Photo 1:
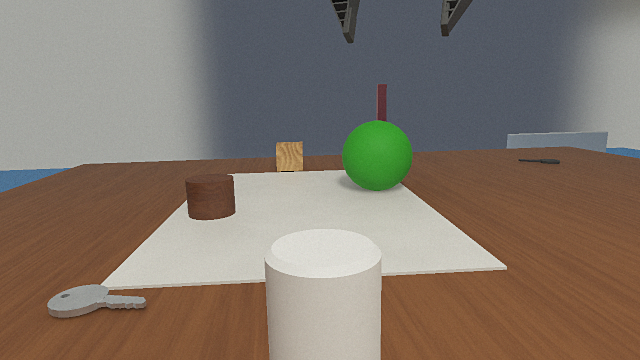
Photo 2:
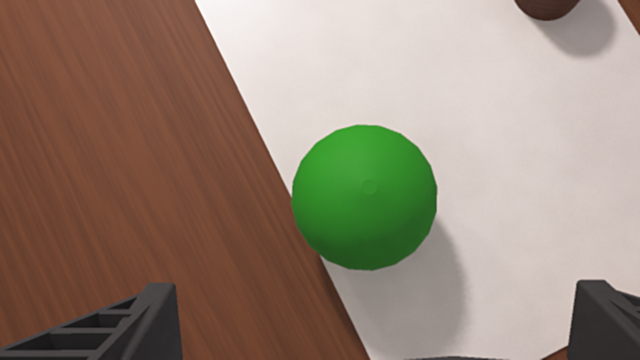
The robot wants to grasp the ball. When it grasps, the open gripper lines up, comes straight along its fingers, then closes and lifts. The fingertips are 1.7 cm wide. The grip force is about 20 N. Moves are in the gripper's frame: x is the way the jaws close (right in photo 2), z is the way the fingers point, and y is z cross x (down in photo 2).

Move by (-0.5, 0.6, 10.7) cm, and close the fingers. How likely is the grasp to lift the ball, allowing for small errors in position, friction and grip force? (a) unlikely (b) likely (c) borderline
c

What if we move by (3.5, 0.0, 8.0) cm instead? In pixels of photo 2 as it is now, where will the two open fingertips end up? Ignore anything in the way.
(329, 206) and (567, 204)
